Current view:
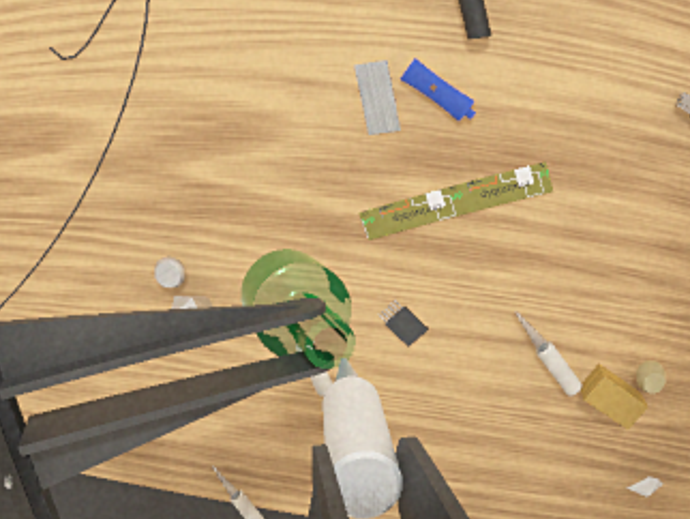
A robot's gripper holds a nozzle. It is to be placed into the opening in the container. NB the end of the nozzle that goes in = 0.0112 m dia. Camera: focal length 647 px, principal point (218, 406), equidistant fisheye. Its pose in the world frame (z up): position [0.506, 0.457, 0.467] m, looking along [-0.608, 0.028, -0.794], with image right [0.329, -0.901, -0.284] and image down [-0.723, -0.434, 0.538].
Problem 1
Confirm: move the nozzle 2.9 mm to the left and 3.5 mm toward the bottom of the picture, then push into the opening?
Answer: Not yet. That move goes the wrong way. Tilt the nozzle's back end 13° to the right, pivoting on its leading end. Move the nozzle 2.9 mm to the left and 3.5 mm toward the top of the picture. Then guide it straight in.
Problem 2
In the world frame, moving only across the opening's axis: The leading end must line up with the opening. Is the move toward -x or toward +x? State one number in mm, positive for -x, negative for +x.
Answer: -2.3
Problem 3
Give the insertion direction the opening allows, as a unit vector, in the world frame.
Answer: [-0.32, 0.27, -0.91]
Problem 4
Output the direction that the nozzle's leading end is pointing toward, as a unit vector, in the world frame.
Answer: [-0.27, 0.06, -0.96]
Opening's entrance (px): (330, 344)
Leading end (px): (343, 361)
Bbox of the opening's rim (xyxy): [313, 327, 347, 361]
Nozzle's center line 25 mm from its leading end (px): (348, 386)
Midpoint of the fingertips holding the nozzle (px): (359, 469)
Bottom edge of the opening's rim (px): (329, 361)
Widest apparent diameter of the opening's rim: 36 px
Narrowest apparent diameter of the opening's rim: 33 px
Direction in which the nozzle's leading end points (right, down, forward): [0.13, -0.35, 0.93]
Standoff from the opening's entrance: 6.9 mm
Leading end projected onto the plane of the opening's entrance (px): (338, 354)
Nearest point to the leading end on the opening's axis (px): (335, 350)
